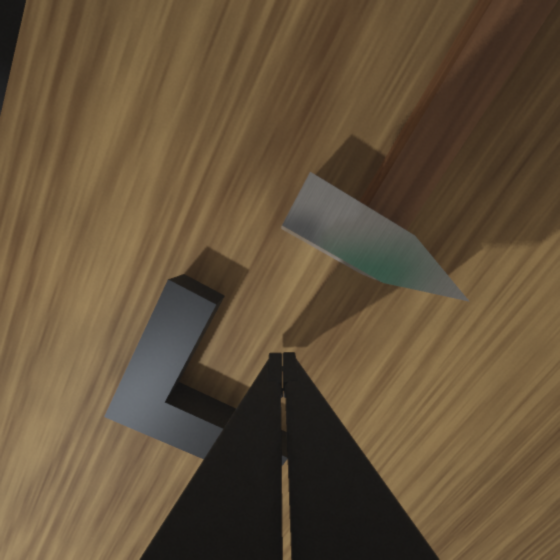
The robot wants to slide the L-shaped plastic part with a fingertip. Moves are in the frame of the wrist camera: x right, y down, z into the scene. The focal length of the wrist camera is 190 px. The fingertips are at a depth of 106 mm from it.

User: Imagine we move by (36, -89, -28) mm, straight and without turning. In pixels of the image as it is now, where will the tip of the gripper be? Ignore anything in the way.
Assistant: (369, 170)

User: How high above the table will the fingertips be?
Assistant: 17 mm

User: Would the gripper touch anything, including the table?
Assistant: Yes
